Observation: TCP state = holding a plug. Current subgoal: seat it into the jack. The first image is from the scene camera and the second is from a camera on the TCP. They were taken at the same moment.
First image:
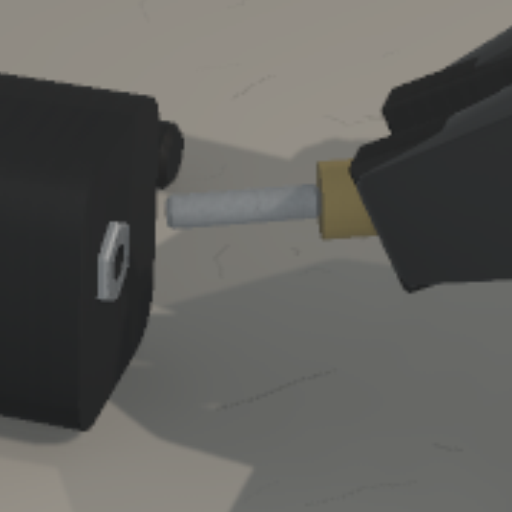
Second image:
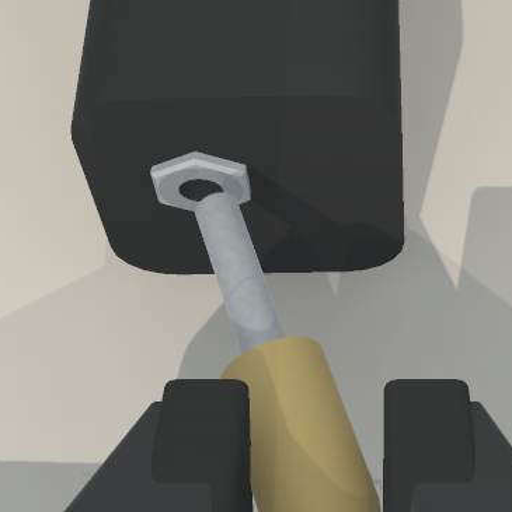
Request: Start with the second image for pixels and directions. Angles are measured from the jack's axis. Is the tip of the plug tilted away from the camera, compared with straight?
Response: Yes
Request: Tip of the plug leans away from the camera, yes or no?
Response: Yes
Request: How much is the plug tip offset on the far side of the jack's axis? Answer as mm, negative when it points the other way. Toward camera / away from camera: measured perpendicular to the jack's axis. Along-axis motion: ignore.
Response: -6.5
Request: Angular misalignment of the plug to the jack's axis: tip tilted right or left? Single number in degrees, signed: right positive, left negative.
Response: -18.7
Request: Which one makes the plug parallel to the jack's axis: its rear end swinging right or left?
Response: left
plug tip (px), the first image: (166, 212)
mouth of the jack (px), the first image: (118, 262)
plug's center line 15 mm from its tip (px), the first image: (294, 202)
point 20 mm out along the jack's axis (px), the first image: (282, 290)
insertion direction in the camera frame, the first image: [-0.95, -0.20, 0.24]
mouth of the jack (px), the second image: (200, 190)
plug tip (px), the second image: (214, 202)
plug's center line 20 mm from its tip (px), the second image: (278, 389)
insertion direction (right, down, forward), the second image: [0.00, -0.78, 0.63]
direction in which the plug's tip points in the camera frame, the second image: [-0.33, -0.67, 0.66]
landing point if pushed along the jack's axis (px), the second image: (217, 156)
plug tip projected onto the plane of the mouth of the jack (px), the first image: (125, 205)
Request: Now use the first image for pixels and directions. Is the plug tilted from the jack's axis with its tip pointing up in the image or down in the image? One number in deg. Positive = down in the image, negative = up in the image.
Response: 13.8
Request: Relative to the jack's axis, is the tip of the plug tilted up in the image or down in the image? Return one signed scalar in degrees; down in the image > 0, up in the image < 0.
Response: 13.8
